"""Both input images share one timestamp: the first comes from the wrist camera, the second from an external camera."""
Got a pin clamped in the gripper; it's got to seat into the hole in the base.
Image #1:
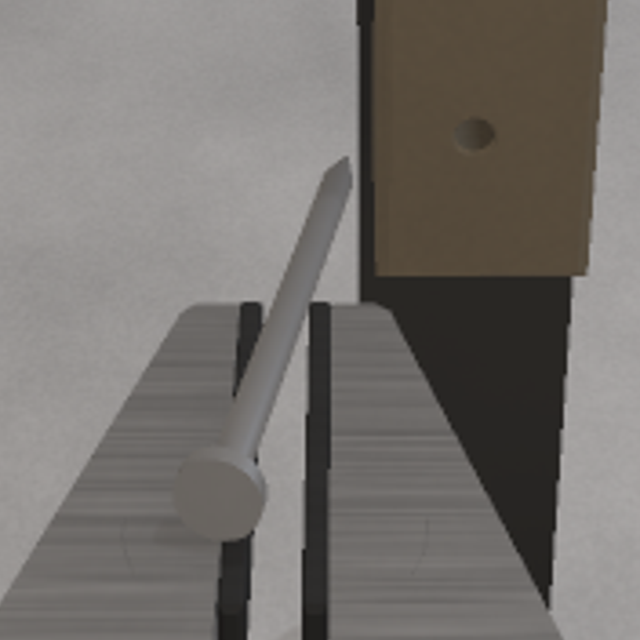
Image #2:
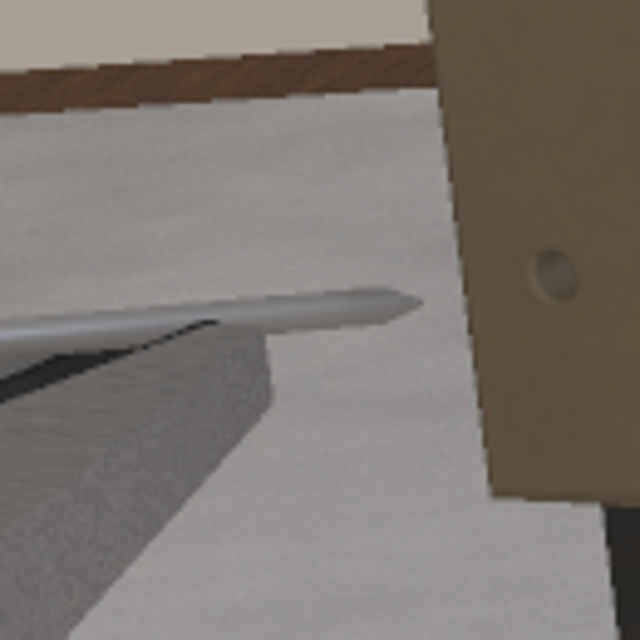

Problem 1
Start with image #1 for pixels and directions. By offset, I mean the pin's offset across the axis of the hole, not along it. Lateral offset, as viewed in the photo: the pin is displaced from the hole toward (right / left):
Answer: Left

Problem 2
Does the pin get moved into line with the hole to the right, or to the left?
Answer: right

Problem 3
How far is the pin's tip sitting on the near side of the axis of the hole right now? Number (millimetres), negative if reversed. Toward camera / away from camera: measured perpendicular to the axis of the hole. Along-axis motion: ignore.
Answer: -1

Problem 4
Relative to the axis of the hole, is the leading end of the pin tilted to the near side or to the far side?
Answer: Far side

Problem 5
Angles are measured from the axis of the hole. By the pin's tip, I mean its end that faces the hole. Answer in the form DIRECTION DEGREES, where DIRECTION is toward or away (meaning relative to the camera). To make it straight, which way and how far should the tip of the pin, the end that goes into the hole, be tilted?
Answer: toward 11

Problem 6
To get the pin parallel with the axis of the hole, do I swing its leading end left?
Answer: Yes
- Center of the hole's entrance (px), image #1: (474, 137)
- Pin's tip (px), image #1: (346, 158)
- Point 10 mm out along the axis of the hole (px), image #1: (486, 240)
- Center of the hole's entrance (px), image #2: (553, 277)
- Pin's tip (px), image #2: (422, 302)
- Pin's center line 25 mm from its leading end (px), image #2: (78, 332)
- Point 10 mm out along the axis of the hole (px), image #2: (450, 325)
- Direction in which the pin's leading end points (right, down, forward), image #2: [0.70, -0.10, 0.71]
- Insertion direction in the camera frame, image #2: [0.54, -0.30, 0.78]
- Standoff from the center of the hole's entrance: 0 mm
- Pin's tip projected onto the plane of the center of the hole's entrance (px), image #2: (424, 301)
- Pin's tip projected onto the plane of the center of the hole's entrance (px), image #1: (346, 156)
